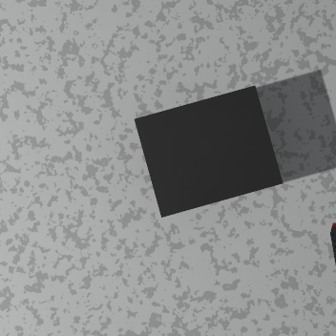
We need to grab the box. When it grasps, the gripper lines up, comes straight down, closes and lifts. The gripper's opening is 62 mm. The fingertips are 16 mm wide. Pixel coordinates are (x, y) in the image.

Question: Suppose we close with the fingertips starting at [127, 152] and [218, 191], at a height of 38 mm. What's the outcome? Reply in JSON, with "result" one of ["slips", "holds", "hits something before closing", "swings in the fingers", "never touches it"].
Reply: {"result": "hits something before closing"}
